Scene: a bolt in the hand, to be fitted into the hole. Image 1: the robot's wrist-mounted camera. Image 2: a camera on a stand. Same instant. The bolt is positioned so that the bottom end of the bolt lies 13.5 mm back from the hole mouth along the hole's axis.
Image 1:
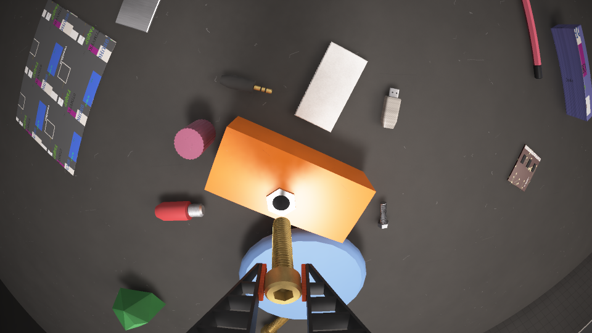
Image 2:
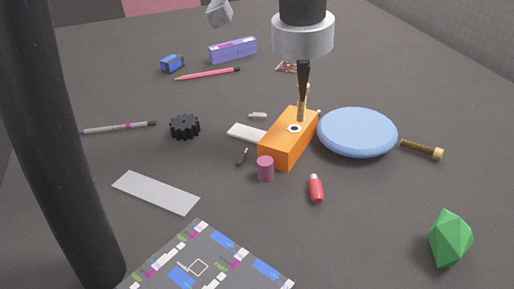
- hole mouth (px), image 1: [281, 203]
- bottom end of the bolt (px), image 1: [281, 223]
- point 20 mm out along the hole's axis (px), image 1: [279, 218]
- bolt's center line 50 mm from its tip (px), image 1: [282, 280]
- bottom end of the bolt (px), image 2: [300, 120]
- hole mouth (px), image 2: [294, 128]
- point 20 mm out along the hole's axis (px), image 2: [294, 117]
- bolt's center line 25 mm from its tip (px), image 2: [301, 105]
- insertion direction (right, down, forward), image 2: [0.05, 0.78, 0.62]
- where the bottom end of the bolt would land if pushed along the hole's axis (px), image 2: [299, 128]
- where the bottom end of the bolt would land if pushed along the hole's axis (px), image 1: [282, 213]
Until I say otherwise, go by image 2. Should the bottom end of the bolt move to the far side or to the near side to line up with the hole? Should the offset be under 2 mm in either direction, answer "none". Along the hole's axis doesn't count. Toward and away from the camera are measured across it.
none
